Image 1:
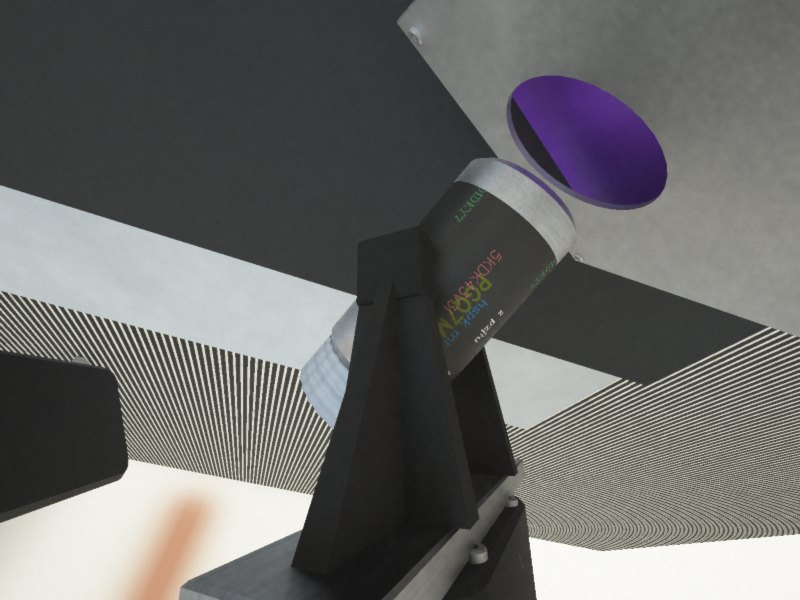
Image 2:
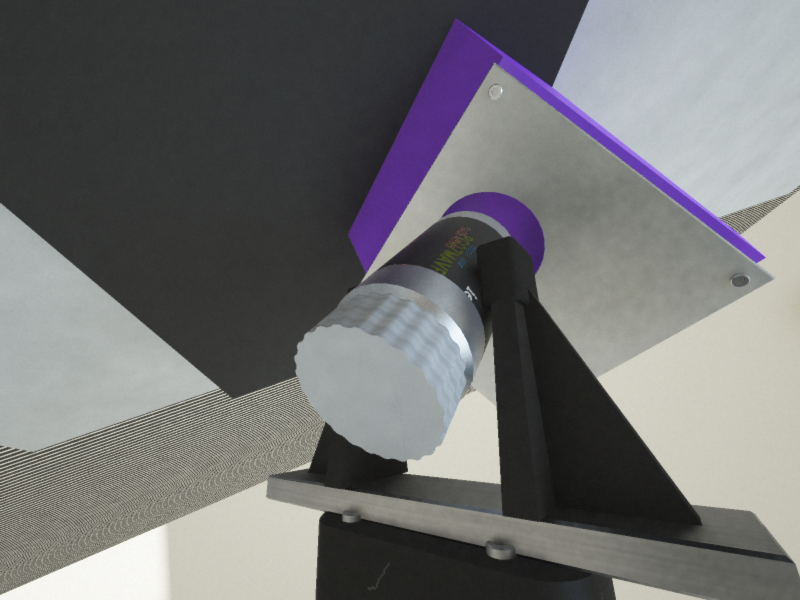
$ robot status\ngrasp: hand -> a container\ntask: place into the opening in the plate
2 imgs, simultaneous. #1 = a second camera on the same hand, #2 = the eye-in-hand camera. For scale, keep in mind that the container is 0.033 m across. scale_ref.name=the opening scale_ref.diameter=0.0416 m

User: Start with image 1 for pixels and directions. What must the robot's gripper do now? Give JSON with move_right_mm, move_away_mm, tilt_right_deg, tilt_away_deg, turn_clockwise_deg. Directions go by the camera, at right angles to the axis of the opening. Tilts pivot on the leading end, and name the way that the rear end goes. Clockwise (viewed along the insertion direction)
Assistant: {"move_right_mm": 1.8, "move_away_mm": -2.4, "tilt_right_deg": 0, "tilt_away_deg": 0, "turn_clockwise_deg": 0}
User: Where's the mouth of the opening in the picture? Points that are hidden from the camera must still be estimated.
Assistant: [575, 151]
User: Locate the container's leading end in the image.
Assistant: [524, 200]
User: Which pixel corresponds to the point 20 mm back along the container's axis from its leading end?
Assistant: [471, 260]
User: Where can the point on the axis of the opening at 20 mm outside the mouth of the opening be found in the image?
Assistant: [519, 216]
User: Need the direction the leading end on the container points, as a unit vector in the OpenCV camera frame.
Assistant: [0.65, -0.76, -0.09]
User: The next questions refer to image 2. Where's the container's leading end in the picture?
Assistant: [468, 257]
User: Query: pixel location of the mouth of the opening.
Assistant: [485, 247]
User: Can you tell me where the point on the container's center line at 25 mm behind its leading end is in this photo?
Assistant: [445, 288]
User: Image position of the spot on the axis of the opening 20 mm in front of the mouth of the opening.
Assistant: [471, 268]
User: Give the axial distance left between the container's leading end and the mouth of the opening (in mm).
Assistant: 15.3
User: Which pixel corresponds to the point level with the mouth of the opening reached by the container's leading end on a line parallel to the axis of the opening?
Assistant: [479, 242]
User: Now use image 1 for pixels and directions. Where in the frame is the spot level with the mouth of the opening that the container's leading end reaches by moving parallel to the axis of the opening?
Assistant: [566, 151]
